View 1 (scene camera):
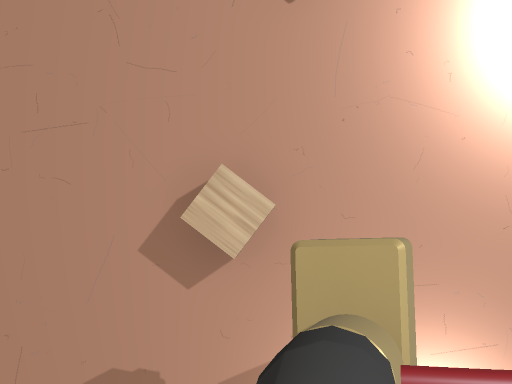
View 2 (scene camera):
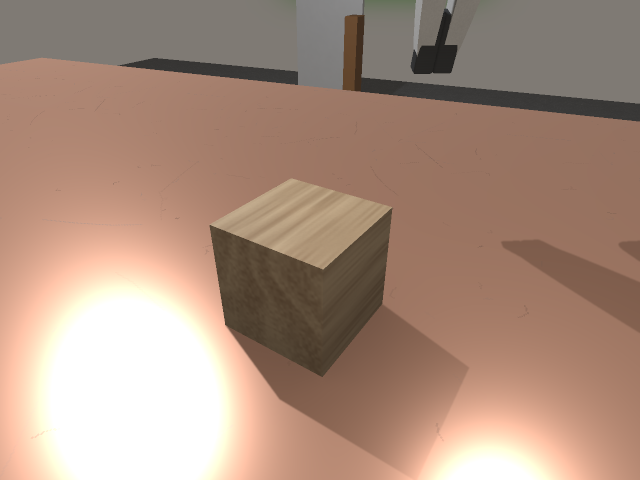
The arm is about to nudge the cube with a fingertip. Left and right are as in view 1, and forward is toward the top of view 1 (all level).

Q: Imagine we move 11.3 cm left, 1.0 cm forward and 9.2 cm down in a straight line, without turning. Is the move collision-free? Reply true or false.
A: false
